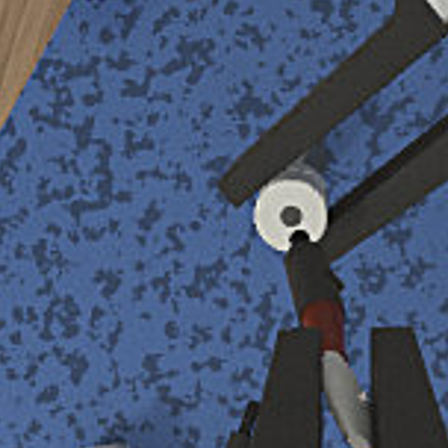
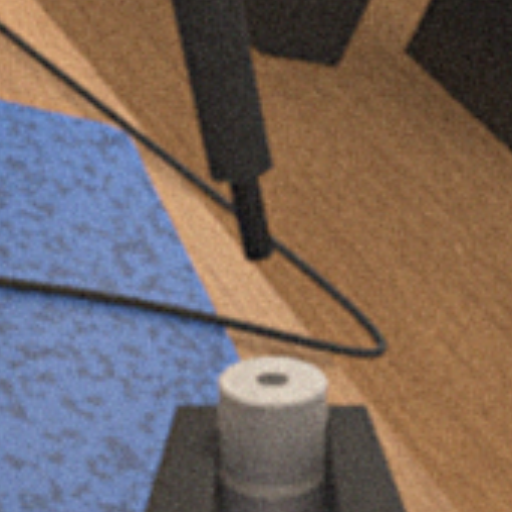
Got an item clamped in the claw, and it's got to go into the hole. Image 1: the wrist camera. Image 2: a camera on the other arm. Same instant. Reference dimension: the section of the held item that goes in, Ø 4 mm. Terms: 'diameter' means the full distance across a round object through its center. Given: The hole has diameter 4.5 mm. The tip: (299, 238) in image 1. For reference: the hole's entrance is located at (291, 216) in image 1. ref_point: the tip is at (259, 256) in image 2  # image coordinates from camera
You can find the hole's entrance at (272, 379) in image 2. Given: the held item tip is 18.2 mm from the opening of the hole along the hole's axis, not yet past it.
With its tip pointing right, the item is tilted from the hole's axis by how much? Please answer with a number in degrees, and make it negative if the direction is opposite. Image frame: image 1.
-7.2
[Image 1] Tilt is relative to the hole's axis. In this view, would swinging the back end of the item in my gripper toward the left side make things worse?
No
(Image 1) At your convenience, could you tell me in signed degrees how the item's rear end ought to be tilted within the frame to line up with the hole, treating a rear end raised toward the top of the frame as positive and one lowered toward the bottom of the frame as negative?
+8.7°
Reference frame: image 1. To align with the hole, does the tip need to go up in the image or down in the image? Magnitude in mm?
up, 0.6 mm
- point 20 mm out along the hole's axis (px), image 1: (288, 237)
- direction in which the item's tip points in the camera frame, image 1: [-0.11, -0.46, 0.88]
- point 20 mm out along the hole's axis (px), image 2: (273, 239)
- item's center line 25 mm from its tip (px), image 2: (218, 62)
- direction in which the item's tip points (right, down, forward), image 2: [0.20, 0.85, 0.49]
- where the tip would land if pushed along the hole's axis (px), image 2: (259, 383)
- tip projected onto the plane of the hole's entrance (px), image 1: (301, 219)
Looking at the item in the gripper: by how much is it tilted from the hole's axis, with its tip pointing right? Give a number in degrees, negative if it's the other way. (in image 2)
11.3
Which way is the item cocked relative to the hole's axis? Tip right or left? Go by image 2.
right
